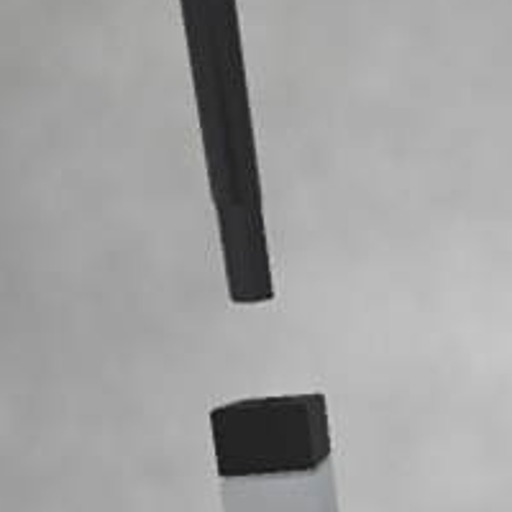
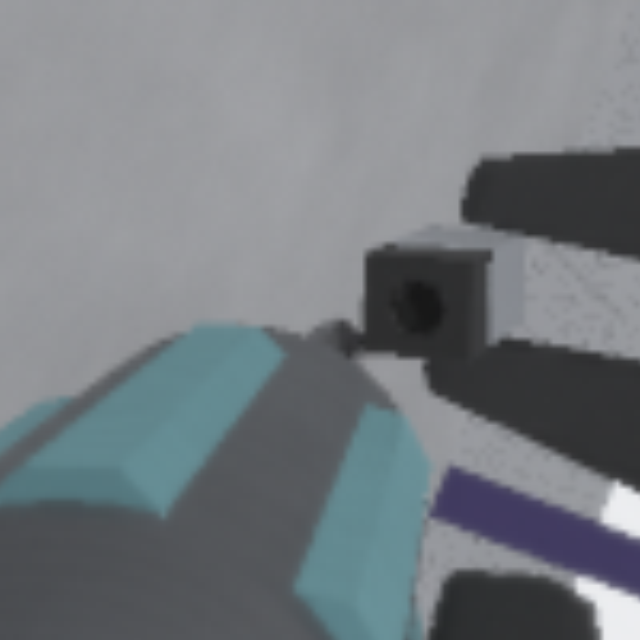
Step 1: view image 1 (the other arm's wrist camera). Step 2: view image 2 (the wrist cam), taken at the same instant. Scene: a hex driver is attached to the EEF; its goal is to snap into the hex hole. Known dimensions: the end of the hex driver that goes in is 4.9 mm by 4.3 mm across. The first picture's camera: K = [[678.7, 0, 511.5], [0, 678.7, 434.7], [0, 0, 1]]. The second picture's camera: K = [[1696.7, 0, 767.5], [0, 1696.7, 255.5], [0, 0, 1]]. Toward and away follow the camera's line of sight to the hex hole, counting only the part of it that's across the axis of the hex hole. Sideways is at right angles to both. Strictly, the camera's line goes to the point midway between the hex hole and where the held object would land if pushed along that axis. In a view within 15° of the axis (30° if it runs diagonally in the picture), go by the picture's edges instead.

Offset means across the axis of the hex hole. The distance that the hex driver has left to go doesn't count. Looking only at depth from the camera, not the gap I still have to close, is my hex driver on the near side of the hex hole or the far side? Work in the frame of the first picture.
It's on the far side.

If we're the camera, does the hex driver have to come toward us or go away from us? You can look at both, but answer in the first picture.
toward us

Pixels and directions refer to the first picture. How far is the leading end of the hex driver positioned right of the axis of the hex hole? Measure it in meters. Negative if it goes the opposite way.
-0.001

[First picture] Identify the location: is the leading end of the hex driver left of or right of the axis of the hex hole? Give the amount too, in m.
Left, 0.001 m

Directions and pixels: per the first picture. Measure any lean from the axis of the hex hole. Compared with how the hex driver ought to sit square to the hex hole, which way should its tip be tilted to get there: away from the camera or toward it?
Toward it

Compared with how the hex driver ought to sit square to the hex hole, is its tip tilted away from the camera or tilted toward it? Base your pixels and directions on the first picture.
Away from the camera

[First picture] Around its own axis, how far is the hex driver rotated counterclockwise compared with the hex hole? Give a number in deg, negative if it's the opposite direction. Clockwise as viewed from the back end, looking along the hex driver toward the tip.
+22

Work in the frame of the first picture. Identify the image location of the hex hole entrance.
(271, 400)

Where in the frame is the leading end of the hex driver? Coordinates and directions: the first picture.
(252, 299)

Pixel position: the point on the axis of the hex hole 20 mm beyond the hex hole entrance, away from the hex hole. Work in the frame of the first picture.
(245, 204)

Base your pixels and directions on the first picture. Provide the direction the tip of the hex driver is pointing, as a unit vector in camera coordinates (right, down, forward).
[0.01, 0.93, 0.37]

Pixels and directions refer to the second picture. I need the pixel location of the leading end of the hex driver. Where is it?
(336, 344)

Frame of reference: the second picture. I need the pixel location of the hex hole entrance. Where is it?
(417, 308)

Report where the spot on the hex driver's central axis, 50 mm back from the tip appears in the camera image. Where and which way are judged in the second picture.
(257, 478)

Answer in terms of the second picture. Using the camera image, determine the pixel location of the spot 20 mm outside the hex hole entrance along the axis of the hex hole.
(349, 348)

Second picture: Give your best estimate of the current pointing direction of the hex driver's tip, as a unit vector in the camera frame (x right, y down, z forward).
[-0.16, -0.10, 0.98]

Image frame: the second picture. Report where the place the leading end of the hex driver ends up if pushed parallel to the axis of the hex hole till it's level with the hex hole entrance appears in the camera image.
(374, 323)

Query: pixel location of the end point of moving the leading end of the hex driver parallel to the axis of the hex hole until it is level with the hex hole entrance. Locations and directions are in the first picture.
(264, 398)

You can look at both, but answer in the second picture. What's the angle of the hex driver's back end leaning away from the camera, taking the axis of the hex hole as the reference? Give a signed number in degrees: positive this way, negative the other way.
-12

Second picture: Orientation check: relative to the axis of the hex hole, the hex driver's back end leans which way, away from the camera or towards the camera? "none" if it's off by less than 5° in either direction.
Towards
